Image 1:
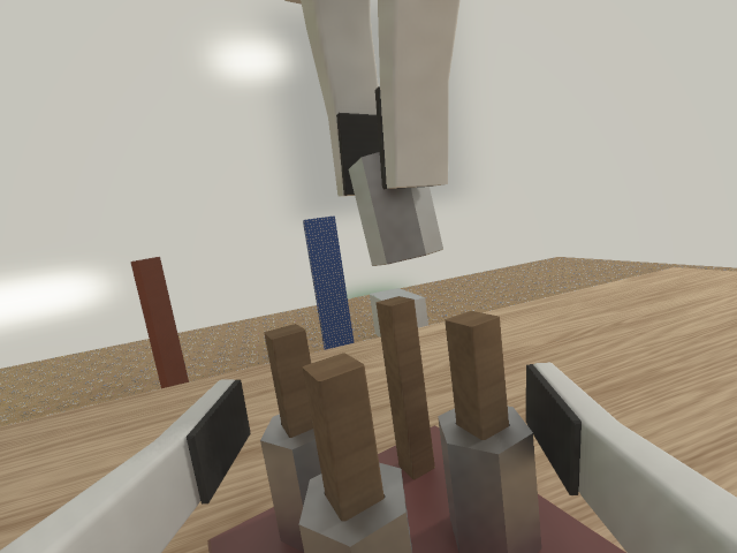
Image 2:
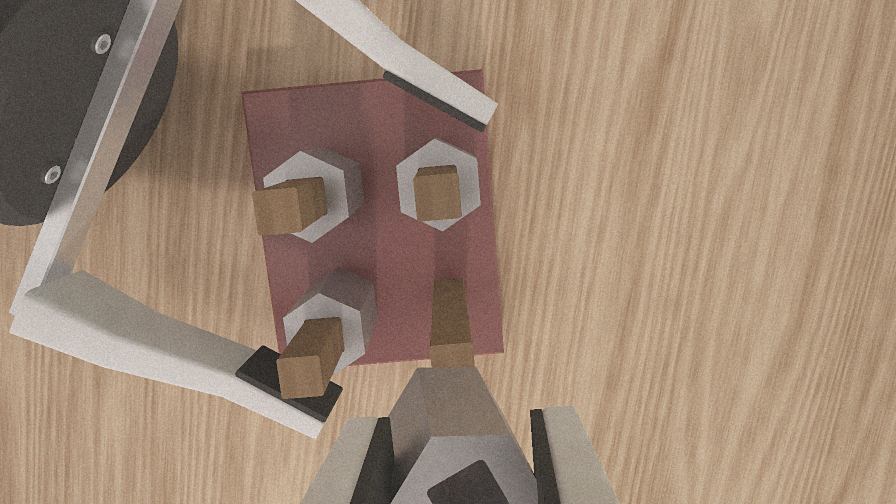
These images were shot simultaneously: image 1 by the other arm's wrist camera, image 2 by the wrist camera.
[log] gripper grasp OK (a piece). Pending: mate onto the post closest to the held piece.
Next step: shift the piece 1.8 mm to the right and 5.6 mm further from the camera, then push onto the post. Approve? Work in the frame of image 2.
No. That move goes the wrong way. Swing the piece's tail end 6° to the left and 3° further from the camera, pivoting on its leading end. Twist it 24° clockwise, as seen from its tail end. Move the piece 1.8 mm to the right and 5.6 mm nearer to the camera. Then push it straight on.

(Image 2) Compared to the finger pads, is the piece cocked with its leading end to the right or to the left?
left
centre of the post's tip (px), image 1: (394, 300)
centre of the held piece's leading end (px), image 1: (407, 258)
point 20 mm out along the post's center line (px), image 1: (386, 240)
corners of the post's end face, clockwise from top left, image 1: (375, 302), (398, 296), (415, 299), (390, 306)
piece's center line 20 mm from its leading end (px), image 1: (393, 197)
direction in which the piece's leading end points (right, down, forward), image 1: [0.24, 0.97, 0.07]
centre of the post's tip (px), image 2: (452, 364)
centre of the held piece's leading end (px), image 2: (445, 416)
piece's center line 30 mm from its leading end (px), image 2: (467, 493)
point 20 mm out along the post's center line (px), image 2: (454, 404)
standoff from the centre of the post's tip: 13.2 mm
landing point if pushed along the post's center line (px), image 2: (445, 388)
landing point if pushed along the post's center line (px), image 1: (412, 297)
